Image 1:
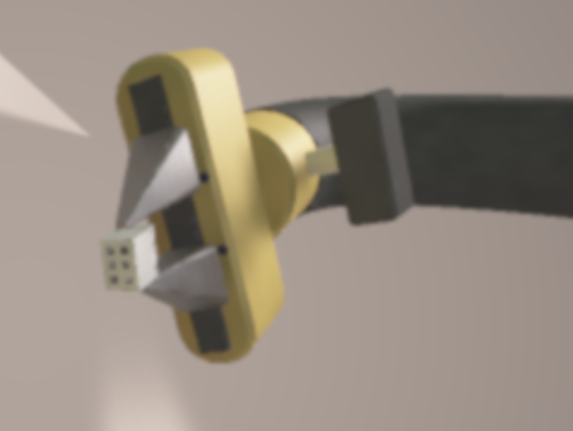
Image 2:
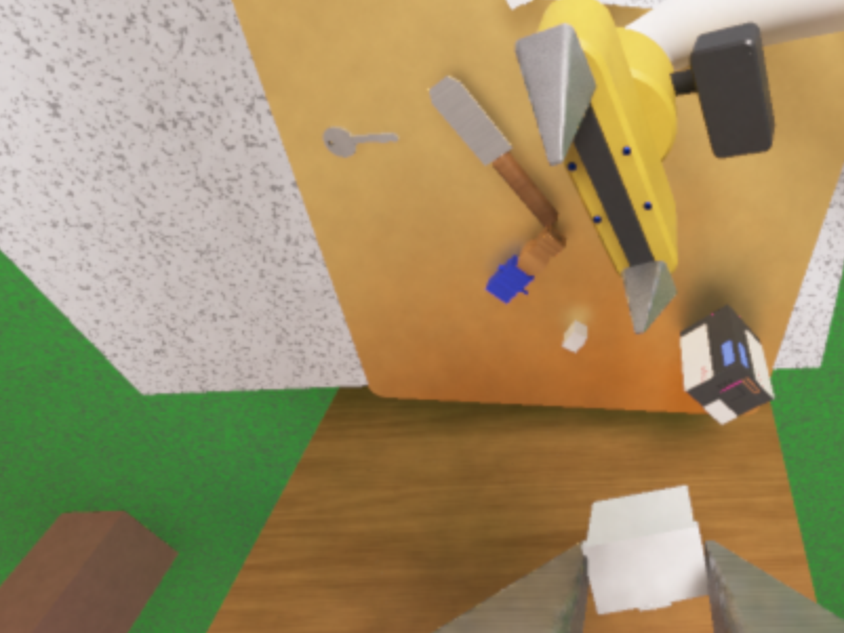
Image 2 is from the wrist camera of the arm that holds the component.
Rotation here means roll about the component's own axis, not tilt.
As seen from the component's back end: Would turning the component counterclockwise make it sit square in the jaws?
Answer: No

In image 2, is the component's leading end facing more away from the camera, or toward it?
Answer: Away

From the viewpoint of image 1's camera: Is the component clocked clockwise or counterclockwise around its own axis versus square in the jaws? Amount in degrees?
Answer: Clockwise, 11°
